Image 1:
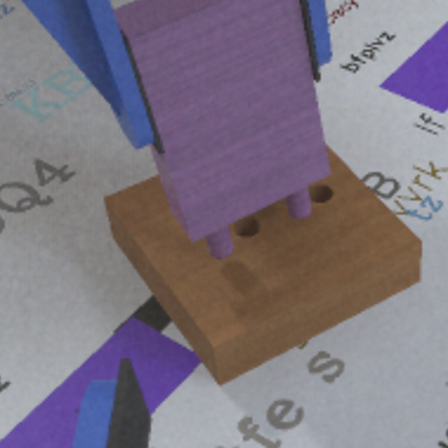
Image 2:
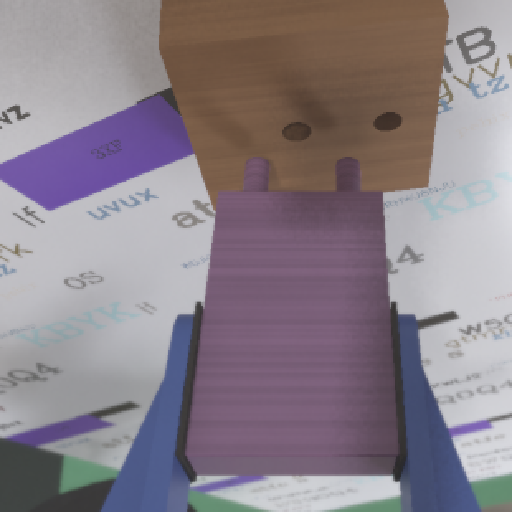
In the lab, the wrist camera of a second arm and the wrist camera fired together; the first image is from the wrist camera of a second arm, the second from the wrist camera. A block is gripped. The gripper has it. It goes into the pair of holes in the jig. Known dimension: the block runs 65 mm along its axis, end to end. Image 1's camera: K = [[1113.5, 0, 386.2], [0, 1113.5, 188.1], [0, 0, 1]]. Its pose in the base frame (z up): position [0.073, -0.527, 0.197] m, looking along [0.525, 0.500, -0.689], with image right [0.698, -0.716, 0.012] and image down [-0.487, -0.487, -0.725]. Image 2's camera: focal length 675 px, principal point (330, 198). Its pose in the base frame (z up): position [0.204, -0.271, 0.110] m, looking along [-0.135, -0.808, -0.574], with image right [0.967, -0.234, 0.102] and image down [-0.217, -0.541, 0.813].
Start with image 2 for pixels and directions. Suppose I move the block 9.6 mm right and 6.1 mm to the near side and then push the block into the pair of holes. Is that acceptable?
No. Swing the block's rear end 6° right and 3° to the far side, pivoting on its tip. Roll it 3° counterclockwise, as seen from its rear end. Then make that move, and slide it straight in.
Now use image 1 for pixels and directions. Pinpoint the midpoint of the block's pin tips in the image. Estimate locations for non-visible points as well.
(261, 231)
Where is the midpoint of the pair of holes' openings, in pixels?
(284, 210)
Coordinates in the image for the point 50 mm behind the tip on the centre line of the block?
(216, 55)
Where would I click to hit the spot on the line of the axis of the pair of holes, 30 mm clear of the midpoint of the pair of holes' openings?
(277, 111)
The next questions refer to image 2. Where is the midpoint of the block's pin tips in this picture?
(302, 162)
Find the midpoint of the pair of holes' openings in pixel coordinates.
(342, 127)
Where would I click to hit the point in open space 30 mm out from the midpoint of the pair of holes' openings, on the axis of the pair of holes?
(360, 244)
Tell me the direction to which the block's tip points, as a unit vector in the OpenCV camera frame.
[0.00, -0.79, 0.61]
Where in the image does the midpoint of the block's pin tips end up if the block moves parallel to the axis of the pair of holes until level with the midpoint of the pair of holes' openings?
(301, 150)
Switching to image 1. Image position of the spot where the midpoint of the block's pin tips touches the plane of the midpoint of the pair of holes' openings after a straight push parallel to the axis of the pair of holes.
(262, 243)
